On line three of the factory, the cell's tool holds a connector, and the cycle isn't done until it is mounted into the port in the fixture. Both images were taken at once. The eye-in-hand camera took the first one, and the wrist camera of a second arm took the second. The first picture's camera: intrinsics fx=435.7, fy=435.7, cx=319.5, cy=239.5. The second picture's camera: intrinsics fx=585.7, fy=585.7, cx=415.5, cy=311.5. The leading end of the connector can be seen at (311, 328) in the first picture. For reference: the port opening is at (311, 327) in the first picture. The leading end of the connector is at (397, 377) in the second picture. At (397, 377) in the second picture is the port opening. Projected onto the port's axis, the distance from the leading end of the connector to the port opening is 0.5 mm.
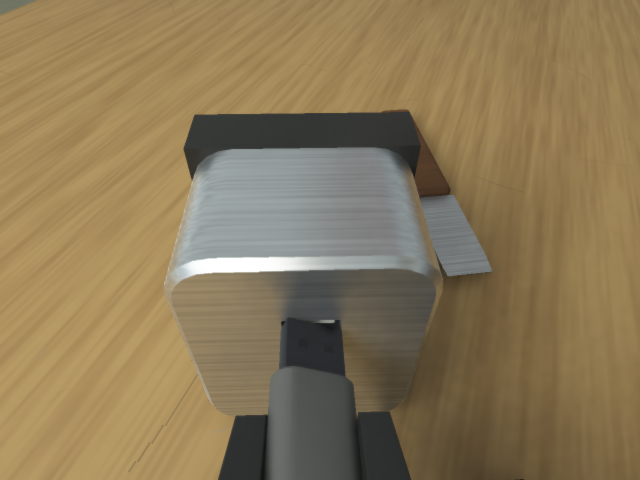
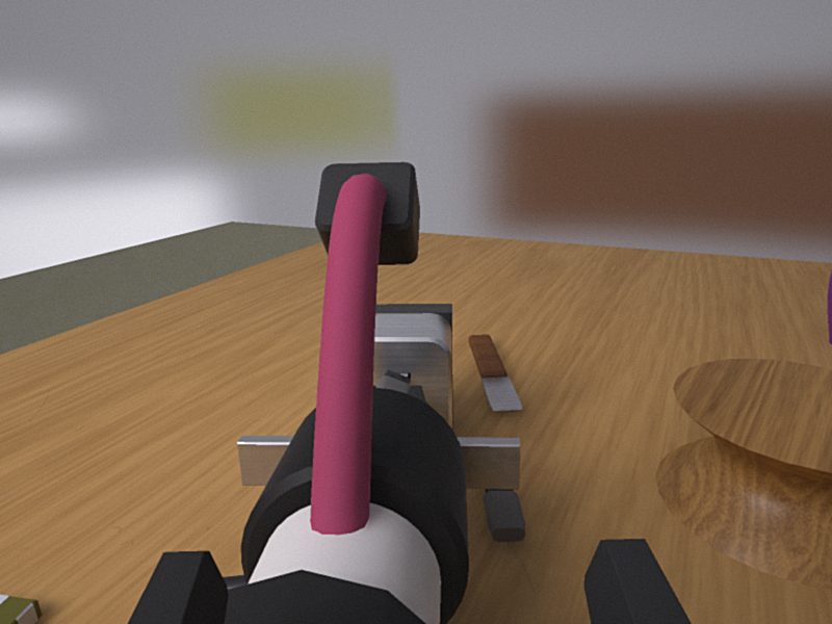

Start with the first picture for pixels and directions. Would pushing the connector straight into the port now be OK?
No. Swing the connector's back end 5 deg to the far side, pivoting on its tip. Turn it 22 deg counterclockwise, as seen from its back end. Then guide it straight in.
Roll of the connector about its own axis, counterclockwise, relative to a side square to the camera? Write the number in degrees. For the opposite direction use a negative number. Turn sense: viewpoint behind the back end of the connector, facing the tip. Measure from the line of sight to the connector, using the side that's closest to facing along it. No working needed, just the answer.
-22
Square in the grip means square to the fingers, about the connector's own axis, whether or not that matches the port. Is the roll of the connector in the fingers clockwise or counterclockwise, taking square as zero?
Clockwise
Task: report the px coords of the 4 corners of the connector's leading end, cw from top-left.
(287, 315), (342, 328), (333, 341), (280, 329)
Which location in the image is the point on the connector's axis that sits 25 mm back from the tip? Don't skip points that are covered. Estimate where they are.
(313, 452)
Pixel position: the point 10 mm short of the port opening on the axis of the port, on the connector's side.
(312, 371)
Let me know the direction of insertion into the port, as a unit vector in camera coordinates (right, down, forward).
[-0.03, -0.72, 0.69]
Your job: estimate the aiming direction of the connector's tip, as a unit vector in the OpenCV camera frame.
[-0.03, -0.66, 0.75]
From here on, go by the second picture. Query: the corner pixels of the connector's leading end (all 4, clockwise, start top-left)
(387, 369), (410, 378), (407, 386), (384, 377)
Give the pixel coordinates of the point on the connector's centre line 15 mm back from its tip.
(394, 389)
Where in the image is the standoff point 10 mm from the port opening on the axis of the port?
(395, 386)
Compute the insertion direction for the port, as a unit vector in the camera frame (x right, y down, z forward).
[0.06, -0.33, 0.94]
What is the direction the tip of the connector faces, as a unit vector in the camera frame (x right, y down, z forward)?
[0.06, -0.24, 0.97]
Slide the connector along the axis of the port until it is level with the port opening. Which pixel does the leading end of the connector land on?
(397, 377)
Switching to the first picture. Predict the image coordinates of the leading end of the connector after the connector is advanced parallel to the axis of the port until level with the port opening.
(311, 327)
